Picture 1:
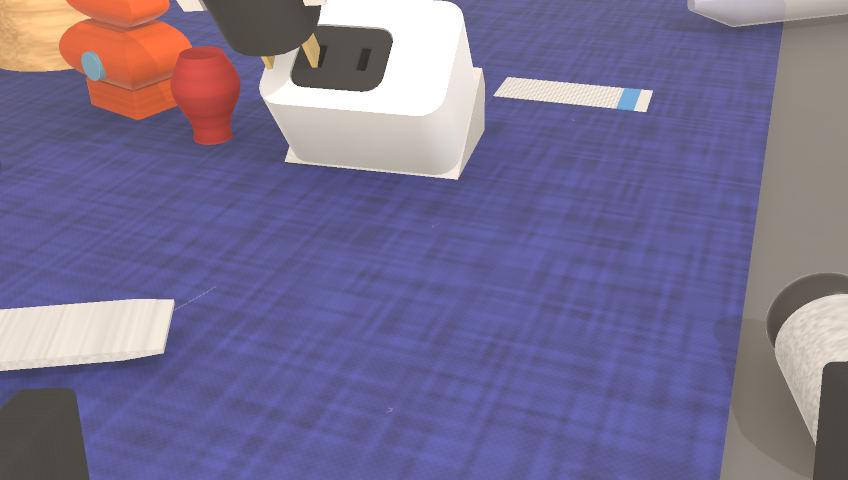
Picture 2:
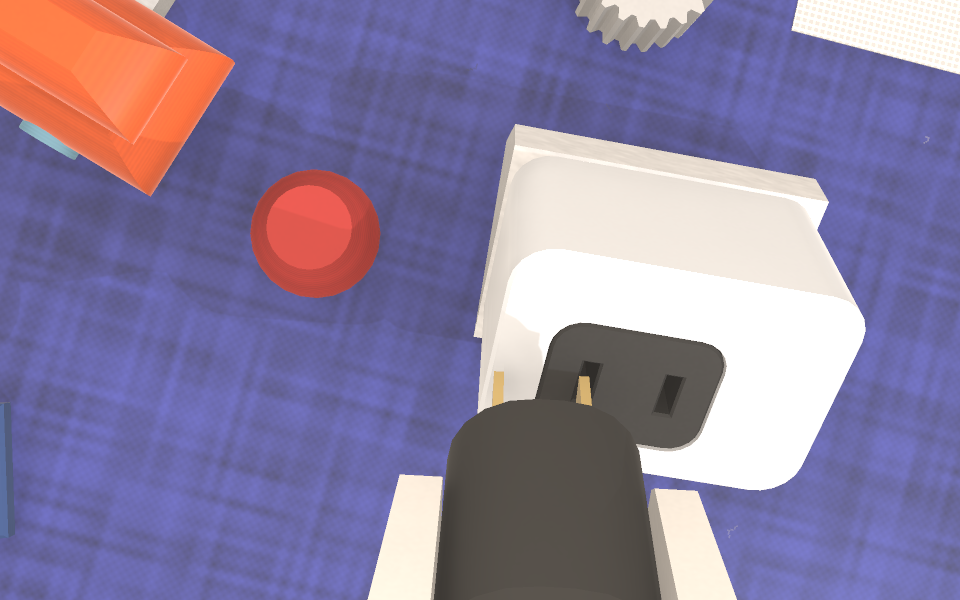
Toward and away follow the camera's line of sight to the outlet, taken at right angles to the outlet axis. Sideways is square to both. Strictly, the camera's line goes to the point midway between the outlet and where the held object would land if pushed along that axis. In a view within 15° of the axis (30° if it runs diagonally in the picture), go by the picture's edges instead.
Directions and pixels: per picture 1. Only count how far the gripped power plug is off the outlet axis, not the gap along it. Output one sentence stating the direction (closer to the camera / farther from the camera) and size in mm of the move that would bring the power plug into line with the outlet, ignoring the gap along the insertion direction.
Move it 5.4 mm closer to the camera.

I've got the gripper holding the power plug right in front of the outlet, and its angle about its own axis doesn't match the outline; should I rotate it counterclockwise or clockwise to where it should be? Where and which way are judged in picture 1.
Rotate it 8° clockwise.

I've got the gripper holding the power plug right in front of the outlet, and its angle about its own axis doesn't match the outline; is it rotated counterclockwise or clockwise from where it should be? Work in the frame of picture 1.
It's rotated 8° counterclockwise from where it should be.

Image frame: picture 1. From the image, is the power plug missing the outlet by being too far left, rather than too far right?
Yes

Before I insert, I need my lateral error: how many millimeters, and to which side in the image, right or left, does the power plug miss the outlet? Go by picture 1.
12.1 mm, left
